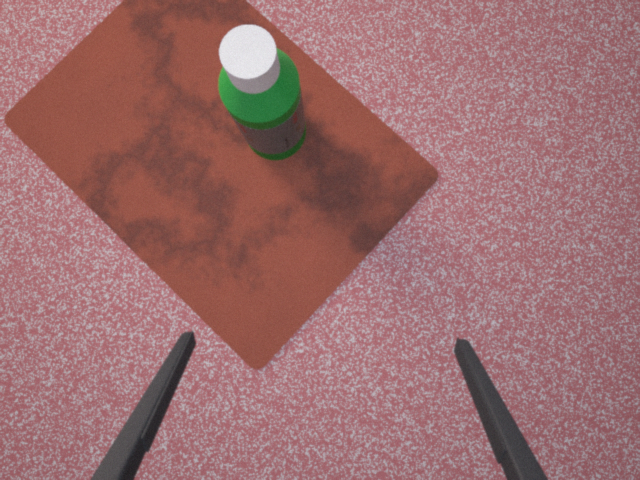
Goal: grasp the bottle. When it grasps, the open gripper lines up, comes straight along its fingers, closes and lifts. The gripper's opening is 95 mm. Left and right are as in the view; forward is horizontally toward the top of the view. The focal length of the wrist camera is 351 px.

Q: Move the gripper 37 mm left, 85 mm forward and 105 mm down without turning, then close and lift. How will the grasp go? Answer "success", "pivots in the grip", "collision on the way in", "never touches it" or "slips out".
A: never touches it
